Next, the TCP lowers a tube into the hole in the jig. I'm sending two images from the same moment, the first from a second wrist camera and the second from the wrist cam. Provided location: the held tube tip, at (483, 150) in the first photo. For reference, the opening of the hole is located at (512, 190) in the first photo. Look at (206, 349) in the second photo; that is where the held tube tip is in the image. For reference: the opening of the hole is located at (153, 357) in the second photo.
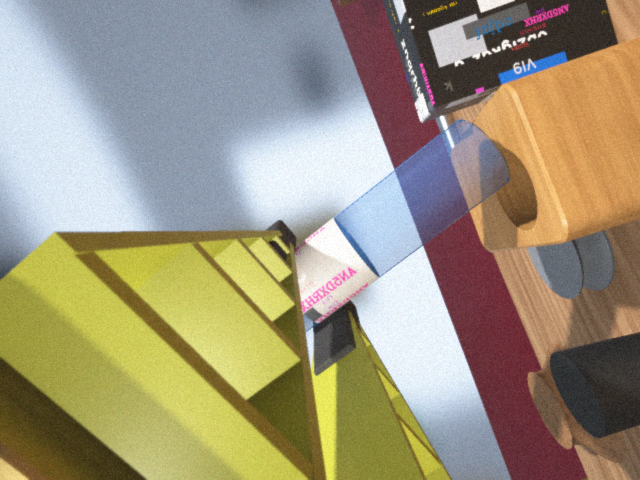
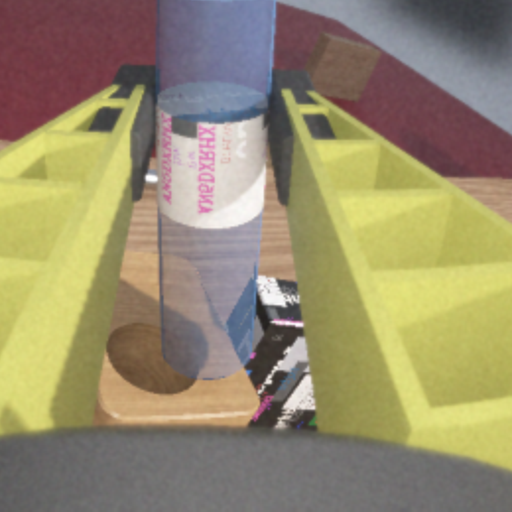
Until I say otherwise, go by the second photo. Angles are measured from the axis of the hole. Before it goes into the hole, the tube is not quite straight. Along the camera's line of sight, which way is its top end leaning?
Toward the camera

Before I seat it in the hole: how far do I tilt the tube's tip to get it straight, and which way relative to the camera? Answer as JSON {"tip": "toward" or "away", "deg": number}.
{"tip": "toward", "deg": 6}

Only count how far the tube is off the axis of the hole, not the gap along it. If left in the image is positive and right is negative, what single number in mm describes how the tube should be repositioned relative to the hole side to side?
+13.3 mm

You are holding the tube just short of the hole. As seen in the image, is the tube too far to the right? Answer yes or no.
Yes

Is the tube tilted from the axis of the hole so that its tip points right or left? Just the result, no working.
right

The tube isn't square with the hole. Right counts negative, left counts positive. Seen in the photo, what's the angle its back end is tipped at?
19°

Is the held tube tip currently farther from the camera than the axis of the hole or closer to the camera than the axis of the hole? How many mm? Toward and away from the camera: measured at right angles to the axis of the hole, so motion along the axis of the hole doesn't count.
9.7 mm farther
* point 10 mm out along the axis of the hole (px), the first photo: (484, 199)
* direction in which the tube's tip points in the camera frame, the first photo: [0.78, -0.61, -0.15]
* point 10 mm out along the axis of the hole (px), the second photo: (163, 336)
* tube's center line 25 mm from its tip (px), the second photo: (207, 290)
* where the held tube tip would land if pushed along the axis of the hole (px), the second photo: (201, 358)
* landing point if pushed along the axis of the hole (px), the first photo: (496, 145)
